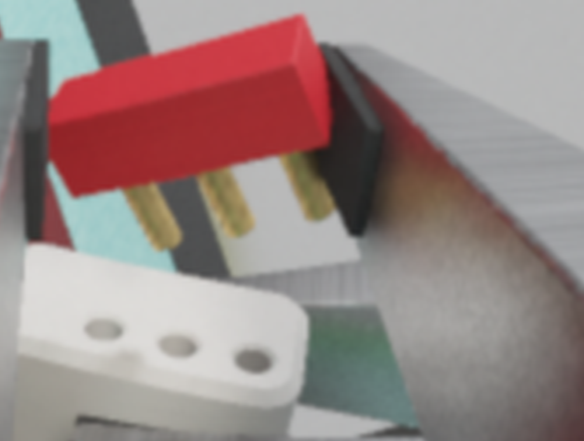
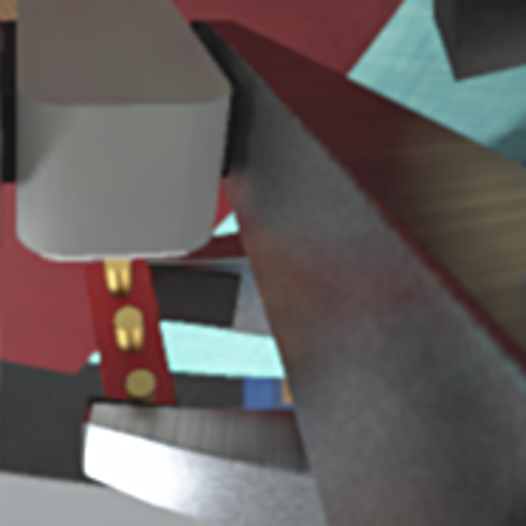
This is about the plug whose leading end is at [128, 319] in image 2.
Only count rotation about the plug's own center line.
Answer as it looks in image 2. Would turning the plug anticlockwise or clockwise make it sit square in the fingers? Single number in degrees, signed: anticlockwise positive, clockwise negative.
-19
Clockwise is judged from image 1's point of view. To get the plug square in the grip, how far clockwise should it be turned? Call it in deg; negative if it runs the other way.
-19
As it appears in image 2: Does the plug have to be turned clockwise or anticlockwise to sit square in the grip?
Clockwise
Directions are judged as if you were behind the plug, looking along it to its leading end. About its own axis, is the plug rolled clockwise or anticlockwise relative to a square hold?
Clockwise
